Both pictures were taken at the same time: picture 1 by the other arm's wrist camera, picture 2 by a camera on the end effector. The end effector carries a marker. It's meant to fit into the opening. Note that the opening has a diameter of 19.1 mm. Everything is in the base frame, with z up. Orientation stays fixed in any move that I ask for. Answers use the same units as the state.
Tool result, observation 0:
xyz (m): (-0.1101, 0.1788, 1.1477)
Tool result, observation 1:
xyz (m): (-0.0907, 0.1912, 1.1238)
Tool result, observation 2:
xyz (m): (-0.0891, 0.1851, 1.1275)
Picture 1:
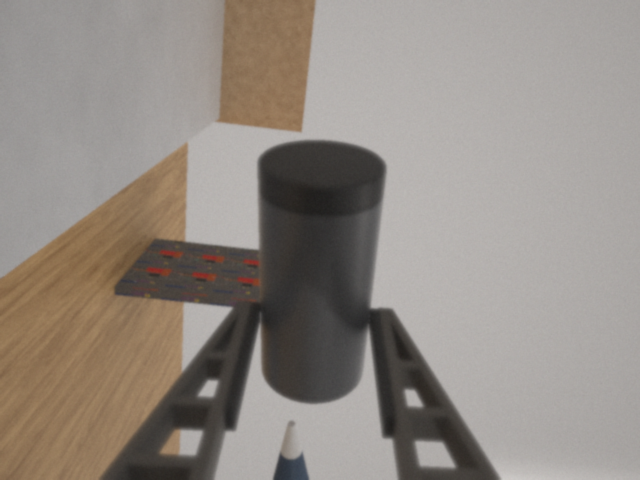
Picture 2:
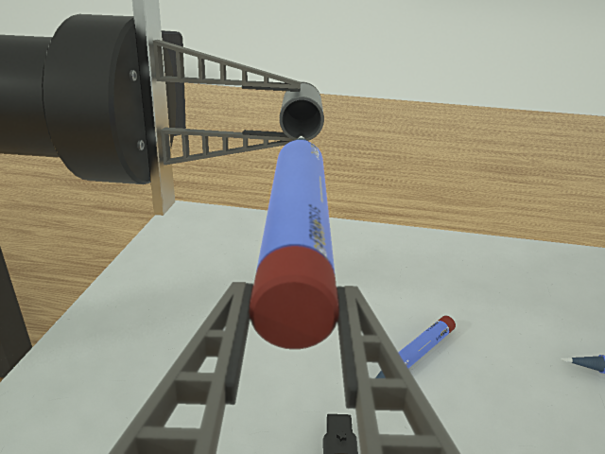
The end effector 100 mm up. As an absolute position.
(-0.0891, 0.1851, 1.2275)
